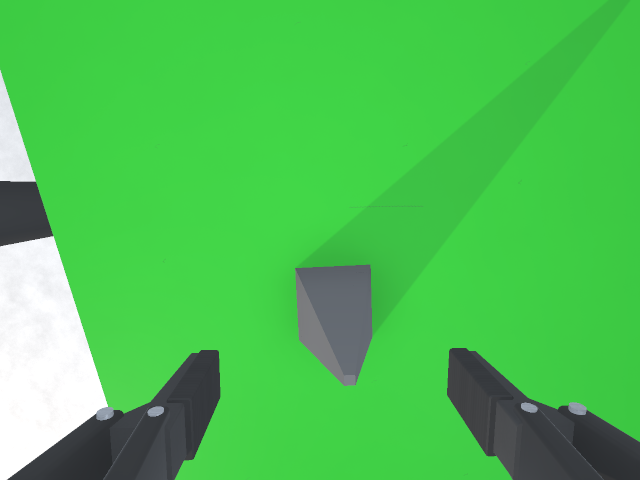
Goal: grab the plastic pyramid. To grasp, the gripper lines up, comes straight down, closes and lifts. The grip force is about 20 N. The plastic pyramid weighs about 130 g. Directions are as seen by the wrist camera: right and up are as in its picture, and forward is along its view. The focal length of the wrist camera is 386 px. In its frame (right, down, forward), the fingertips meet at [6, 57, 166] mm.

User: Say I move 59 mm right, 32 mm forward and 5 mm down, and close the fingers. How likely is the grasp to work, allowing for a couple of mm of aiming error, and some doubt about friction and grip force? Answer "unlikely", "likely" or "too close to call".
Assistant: unlikely

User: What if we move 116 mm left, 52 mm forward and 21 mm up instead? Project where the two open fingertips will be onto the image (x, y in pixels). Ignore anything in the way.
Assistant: [37, 304] and [213, 303]

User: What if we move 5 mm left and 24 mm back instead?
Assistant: [190, 397] and [456, 394]

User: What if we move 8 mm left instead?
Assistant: [201, 374] and [429, 372]

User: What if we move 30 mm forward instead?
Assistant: [235, 353] and [428, 351]

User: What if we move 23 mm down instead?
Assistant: [220, 428] and [447, 426]

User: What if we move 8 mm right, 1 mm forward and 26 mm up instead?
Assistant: [239, 312] and [465, 311]

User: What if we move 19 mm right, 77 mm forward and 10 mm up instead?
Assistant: [282, 315] and [437, 314]
